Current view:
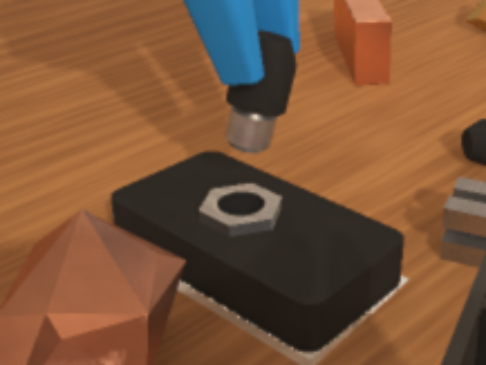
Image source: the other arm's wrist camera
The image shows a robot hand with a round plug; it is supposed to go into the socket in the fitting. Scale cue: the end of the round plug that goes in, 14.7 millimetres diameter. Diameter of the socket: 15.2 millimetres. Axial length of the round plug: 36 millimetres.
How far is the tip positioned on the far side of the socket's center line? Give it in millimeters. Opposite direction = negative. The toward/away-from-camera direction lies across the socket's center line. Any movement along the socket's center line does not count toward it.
5.7
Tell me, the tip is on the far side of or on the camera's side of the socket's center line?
far side
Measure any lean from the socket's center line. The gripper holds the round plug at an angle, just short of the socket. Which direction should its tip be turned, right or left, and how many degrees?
Right, 13 degrees
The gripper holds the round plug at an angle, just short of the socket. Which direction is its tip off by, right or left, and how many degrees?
Left, 13 degrees
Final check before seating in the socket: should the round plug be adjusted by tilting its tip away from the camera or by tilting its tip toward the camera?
It should be adjusted by tilting its tip 5° away from the camera.
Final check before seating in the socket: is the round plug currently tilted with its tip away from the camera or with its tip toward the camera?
It is tilted with its tip 5° toward the camera.
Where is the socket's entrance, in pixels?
(241, 203)
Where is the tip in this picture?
(246, 146)
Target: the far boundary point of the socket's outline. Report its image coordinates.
(241, 191)
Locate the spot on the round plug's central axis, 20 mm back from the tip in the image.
(260, 86)
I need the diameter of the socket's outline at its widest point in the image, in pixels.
48
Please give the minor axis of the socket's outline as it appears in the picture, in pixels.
24
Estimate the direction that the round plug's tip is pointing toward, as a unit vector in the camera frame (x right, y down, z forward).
[-0.25, 0.92, 0.31]
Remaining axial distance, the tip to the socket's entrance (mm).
17.1 mm
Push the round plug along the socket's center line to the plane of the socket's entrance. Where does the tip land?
(246, 194)
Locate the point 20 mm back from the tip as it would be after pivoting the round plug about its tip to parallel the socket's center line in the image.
(245, 86)
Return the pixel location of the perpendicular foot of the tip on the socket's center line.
(240, 154)
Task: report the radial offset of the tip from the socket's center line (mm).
6.0
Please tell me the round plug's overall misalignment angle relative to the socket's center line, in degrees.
14
